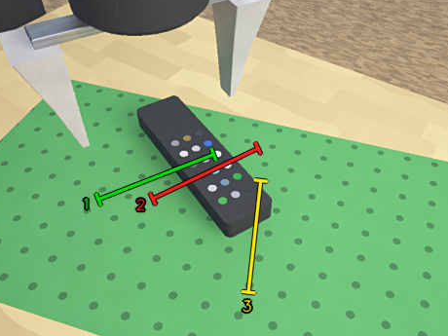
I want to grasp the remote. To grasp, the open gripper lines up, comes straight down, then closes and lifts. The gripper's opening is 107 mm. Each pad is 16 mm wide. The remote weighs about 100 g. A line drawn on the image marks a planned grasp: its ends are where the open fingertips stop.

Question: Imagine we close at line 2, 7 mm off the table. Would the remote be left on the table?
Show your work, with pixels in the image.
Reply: Open fingertips: (152, 198) and (258, 148)
Way in: clear.
The fingers overlap it by 11 mm from their tips.
Width at the pads: 43 mm
Once gripped, the pads press on it head-on.
Weight: about 100 g
Center of mass: (198, 158), 16 mm horizontally from the middle of where it's gripped
The pads can hold that.
Answer: No.
